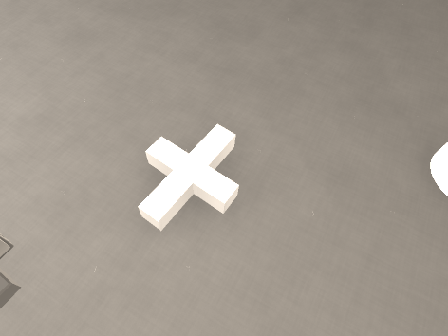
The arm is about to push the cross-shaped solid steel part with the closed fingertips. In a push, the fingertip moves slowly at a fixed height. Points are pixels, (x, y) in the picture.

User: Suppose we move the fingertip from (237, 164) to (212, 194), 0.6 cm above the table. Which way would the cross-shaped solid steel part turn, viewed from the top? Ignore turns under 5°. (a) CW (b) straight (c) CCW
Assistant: a
